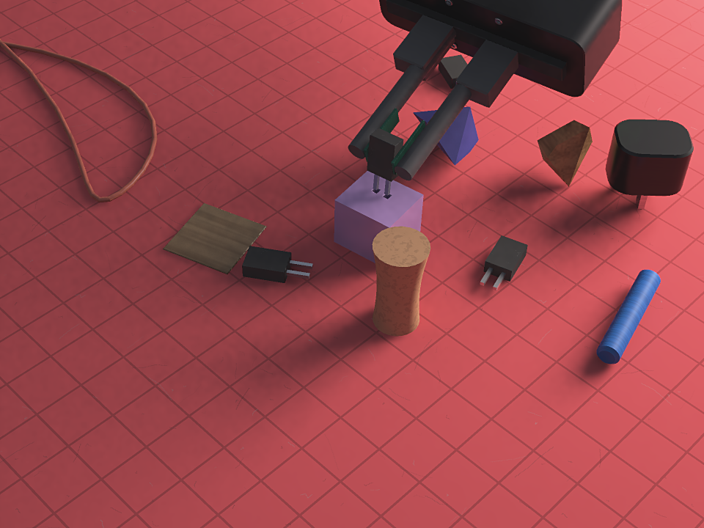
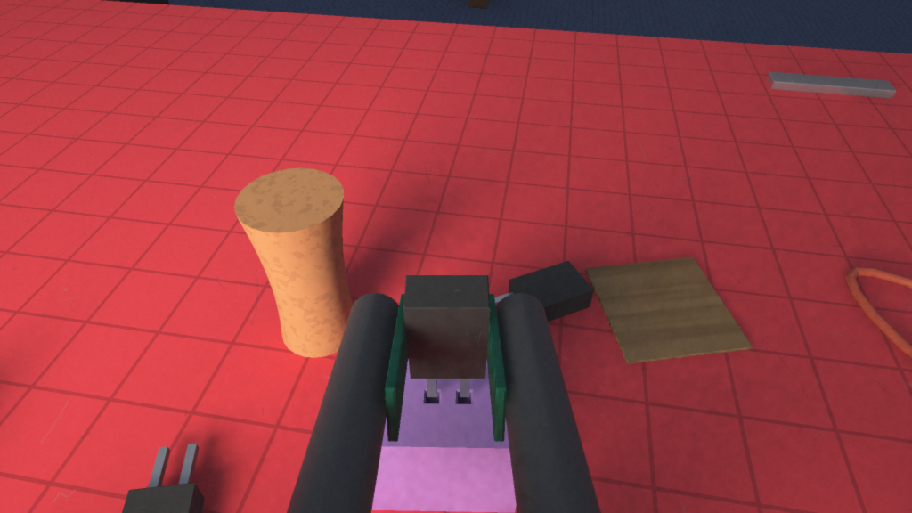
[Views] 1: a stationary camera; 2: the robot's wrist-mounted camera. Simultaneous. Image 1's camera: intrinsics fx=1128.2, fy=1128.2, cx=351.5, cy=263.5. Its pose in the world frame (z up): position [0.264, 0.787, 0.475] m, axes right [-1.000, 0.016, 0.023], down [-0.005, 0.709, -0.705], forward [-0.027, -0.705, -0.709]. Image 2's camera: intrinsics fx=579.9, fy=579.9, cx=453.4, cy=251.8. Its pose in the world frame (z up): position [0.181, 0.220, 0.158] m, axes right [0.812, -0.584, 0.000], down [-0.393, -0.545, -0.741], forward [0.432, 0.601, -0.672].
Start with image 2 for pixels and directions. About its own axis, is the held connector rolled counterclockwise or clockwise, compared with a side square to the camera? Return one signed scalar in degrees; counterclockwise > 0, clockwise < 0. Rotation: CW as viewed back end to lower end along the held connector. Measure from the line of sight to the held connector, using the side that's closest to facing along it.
-1
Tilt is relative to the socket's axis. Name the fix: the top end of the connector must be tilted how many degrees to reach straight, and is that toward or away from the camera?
4 degrees away from the camera
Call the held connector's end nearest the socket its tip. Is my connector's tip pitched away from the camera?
Yes.
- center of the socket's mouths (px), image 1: (381, 193)
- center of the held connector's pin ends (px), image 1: (381, 191)
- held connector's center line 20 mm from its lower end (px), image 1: (384, 163)
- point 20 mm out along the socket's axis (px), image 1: (382, 167)
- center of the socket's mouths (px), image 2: (448, 396)
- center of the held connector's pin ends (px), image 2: (448, 392)
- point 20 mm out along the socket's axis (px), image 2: (448, 346)
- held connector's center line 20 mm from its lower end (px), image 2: (447, 346)
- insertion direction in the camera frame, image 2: [0.00, 0.74, 0.67]
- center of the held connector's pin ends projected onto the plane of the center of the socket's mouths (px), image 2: (448, 396)
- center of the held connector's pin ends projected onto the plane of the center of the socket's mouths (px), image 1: (381, 193)
